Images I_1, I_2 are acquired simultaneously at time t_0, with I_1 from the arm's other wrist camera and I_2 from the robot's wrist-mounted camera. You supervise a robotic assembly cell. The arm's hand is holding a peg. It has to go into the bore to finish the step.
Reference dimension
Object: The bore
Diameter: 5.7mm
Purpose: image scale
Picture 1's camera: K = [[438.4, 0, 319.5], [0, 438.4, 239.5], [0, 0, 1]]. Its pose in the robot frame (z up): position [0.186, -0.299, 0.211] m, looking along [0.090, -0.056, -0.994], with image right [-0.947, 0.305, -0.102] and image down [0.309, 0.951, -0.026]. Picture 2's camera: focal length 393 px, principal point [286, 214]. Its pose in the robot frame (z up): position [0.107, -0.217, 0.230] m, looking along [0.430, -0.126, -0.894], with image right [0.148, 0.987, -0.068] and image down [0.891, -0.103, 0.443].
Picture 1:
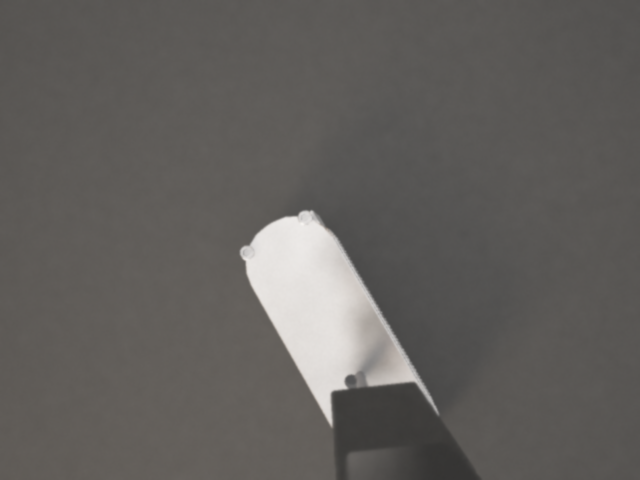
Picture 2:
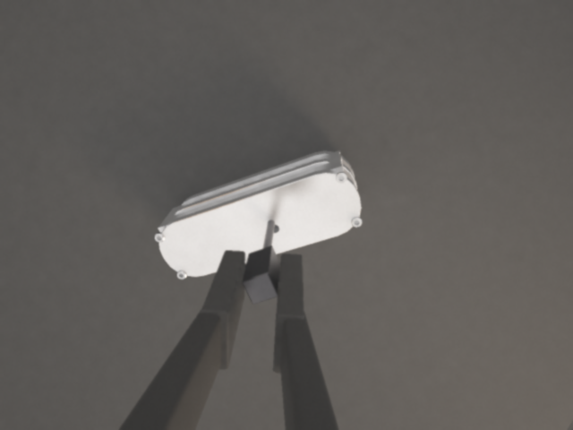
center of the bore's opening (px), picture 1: [351, 381]
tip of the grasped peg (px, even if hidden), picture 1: [360, 376]
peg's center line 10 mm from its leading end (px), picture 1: [362, 384]
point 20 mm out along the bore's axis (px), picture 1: [349, 398]
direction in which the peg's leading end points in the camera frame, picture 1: [0.00, 0.00, 1.00]
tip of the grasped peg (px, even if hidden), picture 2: [271, 223]
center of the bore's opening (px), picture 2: [274, 228]
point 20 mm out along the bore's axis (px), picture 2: [270, 247]
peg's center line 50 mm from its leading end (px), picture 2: [264, 266]
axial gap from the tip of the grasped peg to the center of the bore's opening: 0.3 mm
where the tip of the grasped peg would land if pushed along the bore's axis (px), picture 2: [271, 222]
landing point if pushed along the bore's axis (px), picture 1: [360, 375]
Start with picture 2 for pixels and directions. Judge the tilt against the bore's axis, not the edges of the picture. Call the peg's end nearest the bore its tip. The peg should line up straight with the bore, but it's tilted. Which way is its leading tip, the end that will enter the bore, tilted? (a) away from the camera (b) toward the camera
a
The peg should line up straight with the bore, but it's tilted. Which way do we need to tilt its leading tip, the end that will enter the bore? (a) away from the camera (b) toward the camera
b
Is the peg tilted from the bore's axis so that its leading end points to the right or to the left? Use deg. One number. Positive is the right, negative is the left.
-1
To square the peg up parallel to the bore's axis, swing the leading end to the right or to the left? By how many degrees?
right, 1°
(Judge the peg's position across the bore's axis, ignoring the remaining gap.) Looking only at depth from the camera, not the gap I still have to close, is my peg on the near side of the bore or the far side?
It's on the near side.
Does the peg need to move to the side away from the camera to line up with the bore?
Yes
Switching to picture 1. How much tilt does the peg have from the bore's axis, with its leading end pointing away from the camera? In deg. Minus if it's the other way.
-1
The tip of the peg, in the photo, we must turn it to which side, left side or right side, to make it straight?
right
